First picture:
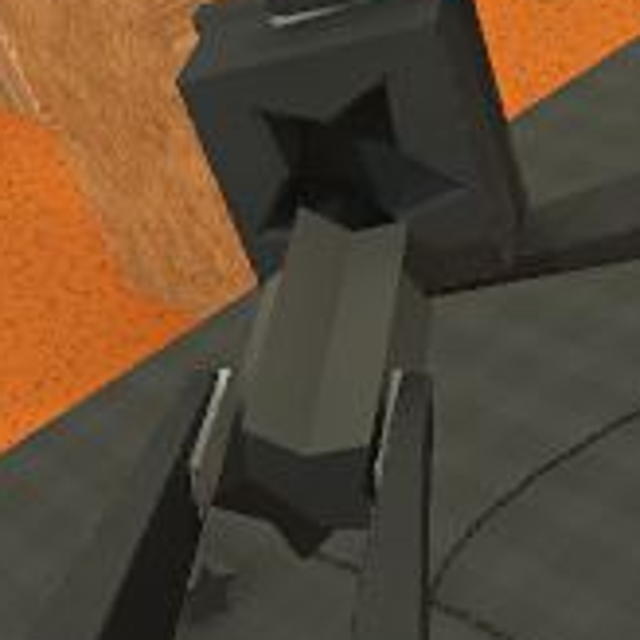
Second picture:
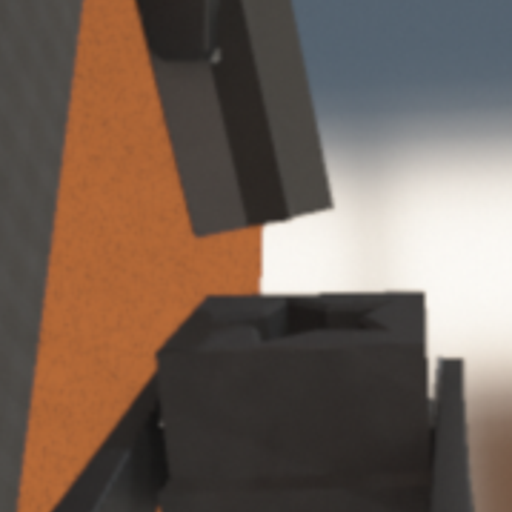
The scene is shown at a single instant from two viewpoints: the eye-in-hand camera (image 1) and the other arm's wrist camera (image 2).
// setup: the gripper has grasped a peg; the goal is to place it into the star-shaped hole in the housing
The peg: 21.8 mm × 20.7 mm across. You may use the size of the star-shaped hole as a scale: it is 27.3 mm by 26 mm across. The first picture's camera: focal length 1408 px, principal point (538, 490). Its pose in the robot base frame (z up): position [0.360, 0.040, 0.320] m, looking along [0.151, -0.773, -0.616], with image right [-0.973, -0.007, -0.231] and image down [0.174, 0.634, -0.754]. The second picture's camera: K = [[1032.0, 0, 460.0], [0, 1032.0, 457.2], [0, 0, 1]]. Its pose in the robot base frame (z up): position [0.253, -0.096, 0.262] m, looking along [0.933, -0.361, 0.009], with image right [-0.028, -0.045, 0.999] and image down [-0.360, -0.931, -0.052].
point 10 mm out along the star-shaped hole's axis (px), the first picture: (340, 217)

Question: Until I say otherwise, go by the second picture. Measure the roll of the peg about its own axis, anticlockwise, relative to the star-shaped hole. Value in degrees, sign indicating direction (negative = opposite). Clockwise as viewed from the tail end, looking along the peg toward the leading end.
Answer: -21.9

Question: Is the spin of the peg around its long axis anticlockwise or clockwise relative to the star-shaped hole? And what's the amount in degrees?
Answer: clockwise, 21.9°
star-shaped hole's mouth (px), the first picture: (349, 183)
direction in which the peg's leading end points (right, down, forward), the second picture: [0.17, 0.94, 0.30]
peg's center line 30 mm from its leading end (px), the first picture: (316, 439)
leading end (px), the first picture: (351, 272)
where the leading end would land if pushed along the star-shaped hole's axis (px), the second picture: (265, 317)
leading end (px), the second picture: (258, 224)
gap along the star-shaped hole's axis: 13.8 mm

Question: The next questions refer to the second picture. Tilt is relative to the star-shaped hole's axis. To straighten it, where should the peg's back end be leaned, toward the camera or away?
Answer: It should be leaned toward the camera.

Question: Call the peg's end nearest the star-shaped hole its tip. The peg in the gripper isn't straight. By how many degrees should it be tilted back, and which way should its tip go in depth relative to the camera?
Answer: 5.2°, tip away from the camera
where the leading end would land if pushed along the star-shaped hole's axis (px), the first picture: (363, 222)
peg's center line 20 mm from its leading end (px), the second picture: (224, 79)
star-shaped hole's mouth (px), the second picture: (305, 316)

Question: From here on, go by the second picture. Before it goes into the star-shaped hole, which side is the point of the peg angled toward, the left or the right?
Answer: It's angled toward the right.

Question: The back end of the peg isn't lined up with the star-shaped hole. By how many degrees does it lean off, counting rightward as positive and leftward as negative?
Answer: -8.4°
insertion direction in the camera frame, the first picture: [0.01, -0.61, 0.79]
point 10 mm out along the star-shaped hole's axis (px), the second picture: (300, 249)
